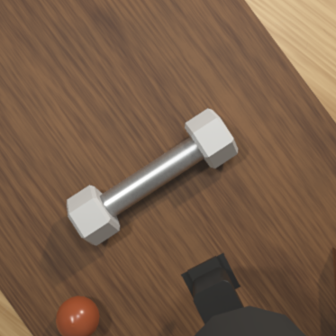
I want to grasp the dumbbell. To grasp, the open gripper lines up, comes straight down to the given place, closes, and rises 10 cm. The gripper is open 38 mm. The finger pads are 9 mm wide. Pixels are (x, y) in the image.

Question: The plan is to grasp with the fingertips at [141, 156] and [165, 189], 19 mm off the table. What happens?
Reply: It's held firmly, and lifts cleanly.
